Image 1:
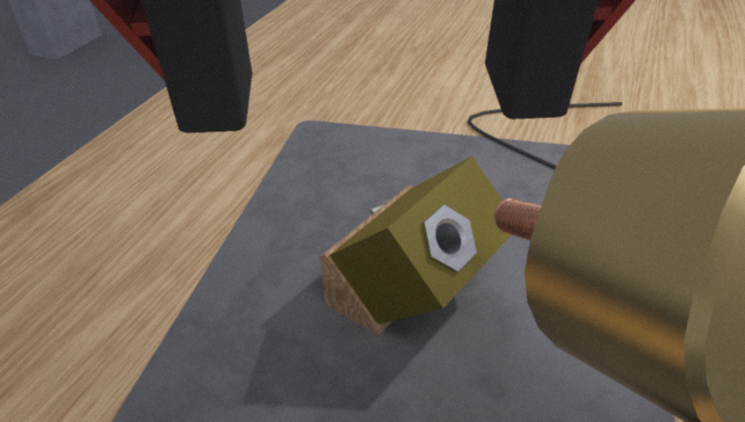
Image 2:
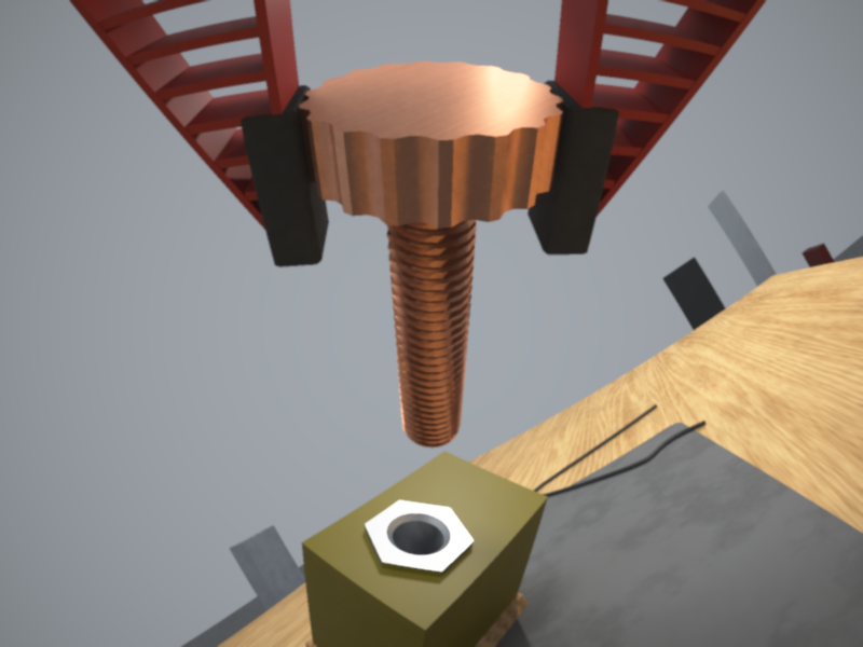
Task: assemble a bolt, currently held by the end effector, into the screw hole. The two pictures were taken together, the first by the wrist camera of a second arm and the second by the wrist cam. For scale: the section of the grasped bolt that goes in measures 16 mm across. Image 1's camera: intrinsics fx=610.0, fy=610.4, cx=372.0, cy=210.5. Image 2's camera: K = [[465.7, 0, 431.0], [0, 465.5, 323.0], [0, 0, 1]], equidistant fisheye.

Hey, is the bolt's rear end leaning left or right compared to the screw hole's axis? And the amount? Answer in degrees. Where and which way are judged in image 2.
left, 3°
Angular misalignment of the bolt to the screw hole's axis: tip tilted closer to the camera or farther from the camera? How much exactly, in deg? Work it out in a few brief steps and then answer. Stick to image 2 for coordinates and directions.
If it were straight, the bolt would be seen about 60° from end-on
It's seen about 32° from end-on
Its rear end leans 60 - 32 = 28° closer to the camera, so its tip points farther from the camera
Final answer: farther, 28°
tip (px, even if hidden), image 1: [508, 215]
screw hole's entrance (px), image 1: [451, 237]
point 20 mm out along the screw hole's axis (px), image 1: [477, 227]
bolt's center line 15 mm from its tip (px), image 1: [526, 220]
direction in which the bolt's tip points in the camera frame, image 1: [-0.32, -0.14, 0.94]
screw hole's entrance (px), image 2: [418, 533]
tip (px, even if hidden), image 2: [431, 424]
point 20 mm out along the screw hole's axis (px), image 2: [424, 484]
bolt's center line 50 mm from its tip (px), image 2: [431, 285]
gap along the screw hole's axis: 41.1 mm
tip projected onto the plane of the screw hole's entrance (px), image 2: [418, 533]
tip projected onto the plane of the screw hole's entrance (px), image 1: [451, 237]
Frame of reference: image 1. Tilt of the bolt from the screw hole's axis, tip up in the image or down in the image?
up
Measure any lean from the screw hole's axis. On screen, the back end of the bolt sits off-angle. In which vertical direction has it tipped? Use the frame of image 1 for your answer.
Down
